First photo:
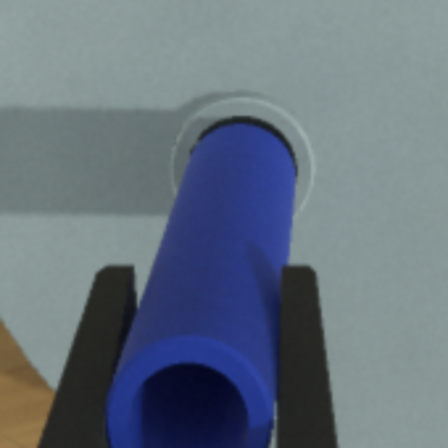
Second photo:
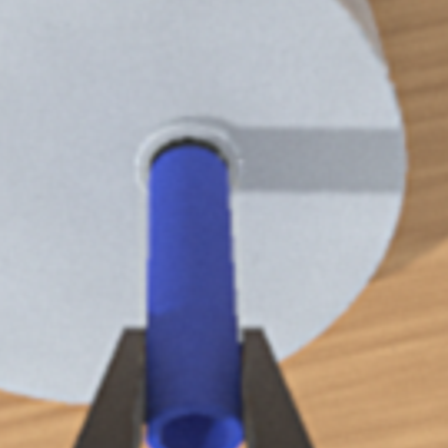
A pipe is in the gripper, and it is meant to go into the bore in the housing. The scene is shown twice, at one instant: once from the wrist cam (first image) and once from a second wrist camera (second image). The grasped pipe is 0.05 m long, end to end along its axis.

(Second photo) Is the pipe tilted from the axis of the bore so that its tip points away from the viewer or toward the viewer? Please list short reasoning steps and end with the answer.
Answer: If it were straight, the pipe would be seen about 36° from end-on
It's seen about 38° from end-on
Its rear end leans 38 - 36 = 2° away from the viewer, so its tip points toward the viewer
Answer: Toward
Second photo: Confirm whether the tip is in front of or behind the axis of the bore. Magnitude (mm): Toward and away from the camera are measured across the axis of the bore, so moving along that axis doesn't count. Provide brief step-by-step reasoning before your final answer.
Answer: The second photo: tip at [188, 180], bore at [188, 170]
The first photo: tip at [240, 179], bore at [242, 170]
Let g be the gap along the axis, d the offset away from the second photo's camera, and s the offset to the right in the second photo
s ≈ 0.0 mm
In the second photo it looks 1.5 mm out along the axis: 0.58 g + 0.82 d = 1.5
In the first photo it looks 1.0 mm out along the axis: 0.37 g - 0.92 d + 0.16 s = 1.0
Solving: g = 2.6 mm, d = 0.0 mm
Answer: 0.0 mm
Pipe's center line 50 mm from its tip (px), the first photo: [188, 423]
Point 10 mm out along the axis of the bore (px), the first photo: [235, 207]
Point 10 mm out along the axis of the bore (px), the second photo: [189, 209]
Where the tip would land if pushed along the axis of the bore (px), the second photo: [188, 170]
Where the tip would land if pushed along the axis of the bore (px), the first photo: [241, 170]
